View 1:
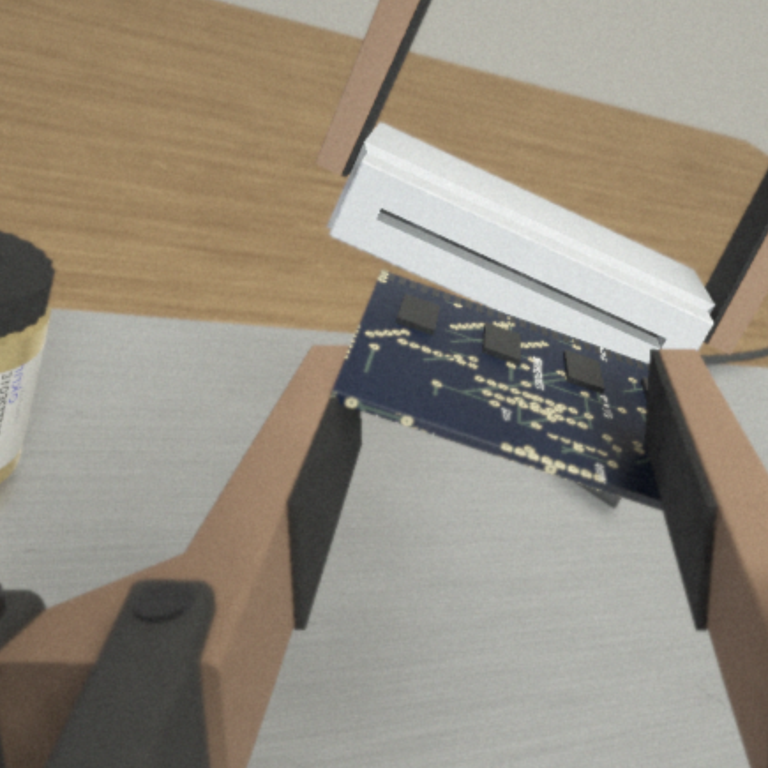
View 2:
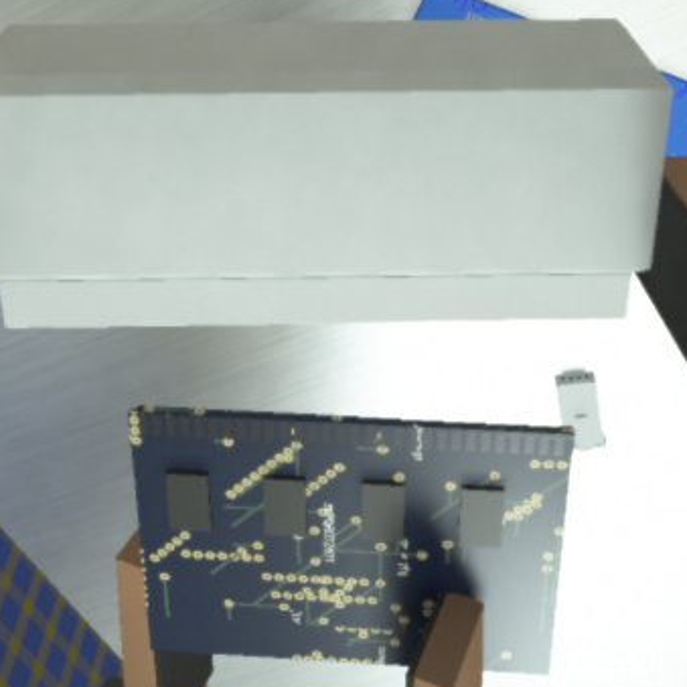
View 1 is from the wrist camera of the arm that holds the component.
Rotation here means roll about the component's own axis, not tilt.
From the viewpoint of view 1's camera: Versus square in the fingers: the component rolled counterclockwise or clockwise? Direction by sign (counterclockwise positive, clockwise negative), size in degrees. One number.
-20
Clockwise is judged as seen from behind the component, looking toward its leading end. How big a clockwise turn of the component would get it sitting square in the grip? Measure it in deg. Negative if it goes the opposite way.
-20
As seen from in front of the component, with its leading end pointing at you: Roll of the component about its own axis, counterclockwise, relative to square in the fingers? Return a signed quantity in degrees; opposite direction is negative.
20
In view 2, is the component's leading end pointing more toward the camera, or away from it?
Toward
